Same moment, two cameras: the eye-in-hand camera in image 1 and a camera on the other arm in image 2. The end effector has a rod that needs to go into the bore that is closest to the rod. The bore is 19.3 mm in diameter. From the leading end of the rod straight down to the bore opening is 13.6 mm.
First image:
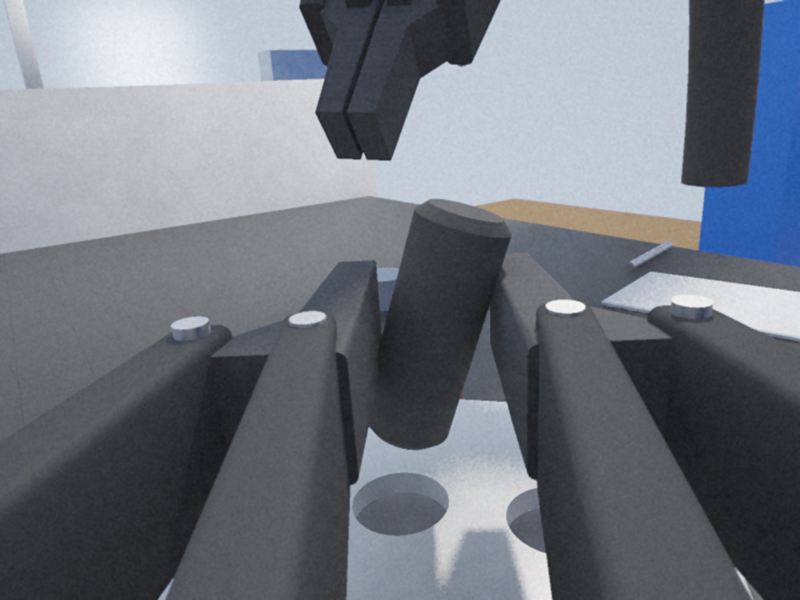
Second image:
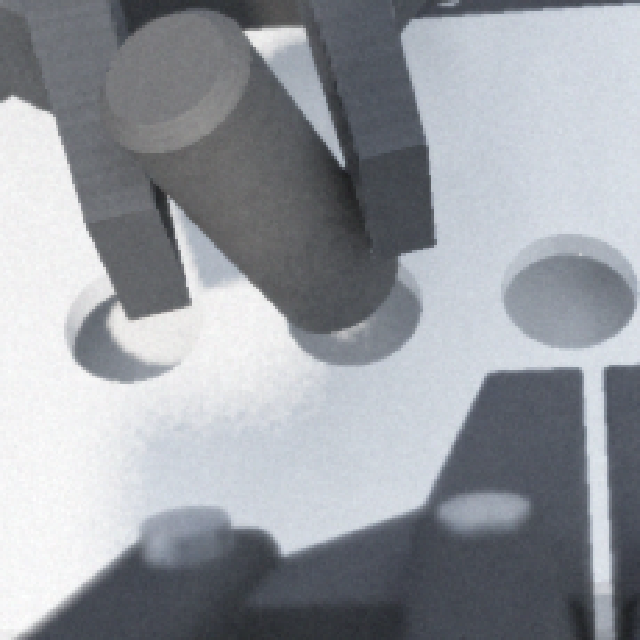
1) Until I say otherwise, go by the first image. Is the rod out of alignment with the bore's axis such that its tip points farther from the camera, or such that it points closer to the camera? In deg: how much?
2.1° farther

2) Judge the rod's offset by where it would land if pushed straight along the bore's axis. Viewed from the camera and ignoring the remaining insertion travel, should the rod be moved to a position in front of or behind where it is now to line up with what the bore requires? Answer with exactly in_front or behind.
in_front

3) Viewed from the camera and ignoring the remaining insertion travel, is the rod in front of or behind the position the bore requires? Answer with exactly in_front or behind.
behind

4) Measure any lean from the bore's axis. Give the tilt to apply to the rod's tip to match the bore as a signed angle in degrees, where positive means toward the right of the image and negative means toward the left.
+17.2°

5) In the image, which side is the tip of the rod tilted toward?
Left

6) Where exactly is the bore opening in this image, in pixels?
[400, 501]

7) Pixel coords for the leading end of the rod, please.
[403, 429]

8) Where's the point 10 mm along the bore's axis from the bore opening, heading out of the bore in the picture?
[397, 458]

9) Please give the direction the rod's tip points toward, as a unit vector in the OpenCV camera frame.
[-0.24, 0.91, 0.33]

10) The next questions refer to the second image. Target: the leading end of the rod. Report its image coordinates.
[341, 279]

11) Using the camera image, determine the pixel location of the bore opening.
[353, 306]

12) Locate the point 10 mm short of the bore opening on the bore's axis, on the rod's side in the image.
[345, 265]

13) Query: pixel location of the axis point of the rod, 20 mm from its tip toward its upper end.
[273, 198]

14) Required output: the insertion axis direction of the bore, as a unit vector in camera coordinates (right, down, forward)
[0.01, 0.44, 0.90]

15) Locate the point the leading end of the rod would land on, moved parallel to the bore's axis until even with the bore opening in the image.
[352, 335]

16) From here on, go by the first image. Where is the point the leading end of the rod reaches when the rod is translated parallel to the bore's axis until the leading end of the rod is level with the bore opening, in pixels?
[407, 487]
